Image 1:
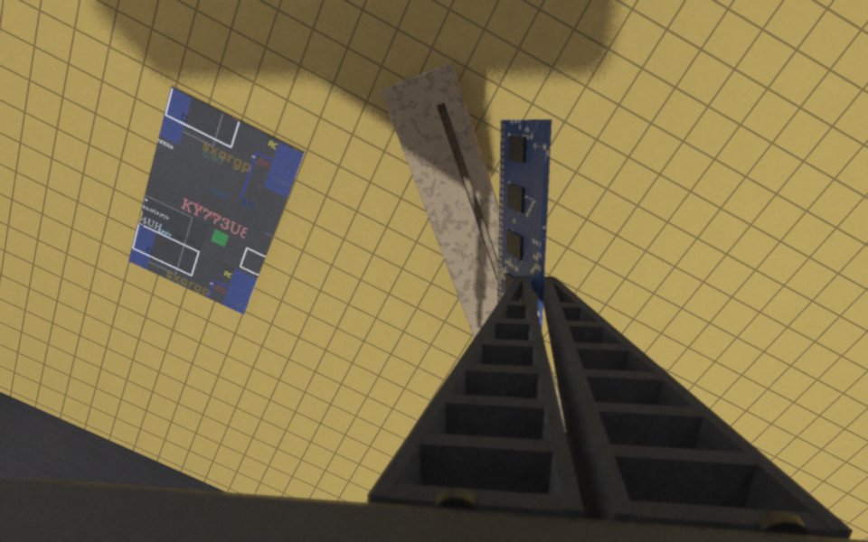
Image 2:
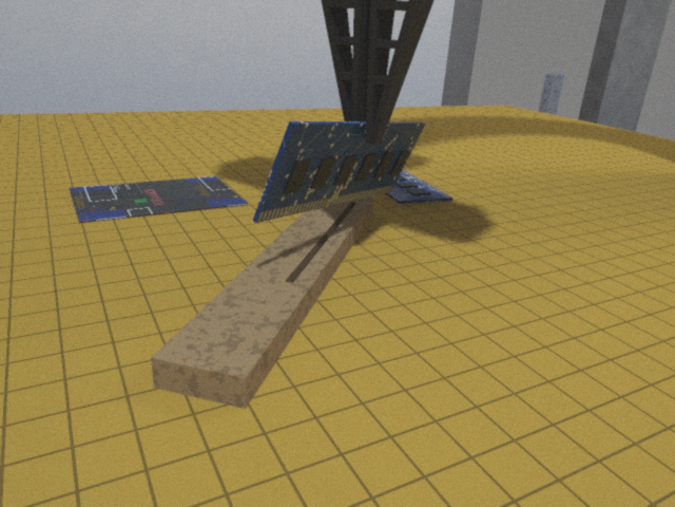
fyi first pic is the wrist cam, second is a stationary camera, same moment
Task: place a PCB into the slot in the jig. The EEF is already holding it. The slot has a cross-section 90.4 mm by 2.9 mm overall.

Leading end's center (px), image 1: (500, 258)
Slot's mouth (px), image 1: (482, 228)
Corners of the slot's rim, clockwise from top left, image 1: (437, 108), (445, 105), (521, 330), (514, 332)
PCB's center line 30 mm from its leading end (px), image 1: (537, 285)
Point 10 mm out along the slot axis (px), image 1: (482, 237)
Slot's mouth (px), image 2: (327, 234)
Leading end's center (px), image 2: (334, 204)
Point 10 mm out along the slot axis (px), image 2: (329, 210)
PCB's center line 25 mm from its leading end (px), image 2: (361, 143)
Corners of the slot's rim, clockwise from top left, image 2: (350, 202), (356, 203), (294, 281), (285, 280)
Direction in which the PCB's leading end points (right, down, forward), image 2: [-0.38, 0.81, 0.45]
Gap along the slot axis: 0.0153 m
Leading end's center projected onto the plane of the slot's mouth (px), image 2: (332, 242)
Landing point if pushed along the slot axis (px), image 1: (499, 243)
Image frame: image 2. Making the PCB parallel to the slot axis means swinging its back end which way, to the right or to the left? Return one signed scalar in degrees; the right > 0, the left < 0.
-19
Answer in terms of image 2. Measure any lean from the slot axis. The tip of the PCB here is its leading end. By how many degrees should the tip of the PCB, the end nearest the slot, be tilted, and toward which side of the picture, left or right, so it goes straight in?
19° to the right
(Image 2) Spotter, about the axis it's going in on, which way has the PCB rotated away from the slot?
Clockwise
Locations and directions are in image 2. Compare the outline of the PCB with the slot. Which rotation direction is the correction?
Counterclockwise
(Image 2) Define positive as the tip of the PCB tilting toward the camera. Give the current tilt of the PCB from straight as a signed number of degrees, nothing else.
-6
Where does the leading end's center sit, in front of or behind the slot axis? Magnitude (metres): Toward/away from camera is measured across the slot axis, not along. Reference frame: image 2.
In front, 0.0080 m
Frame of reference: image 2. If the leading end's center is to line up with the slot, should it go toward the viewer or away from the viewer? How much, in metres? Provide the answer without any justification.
Away, 0.0080 m
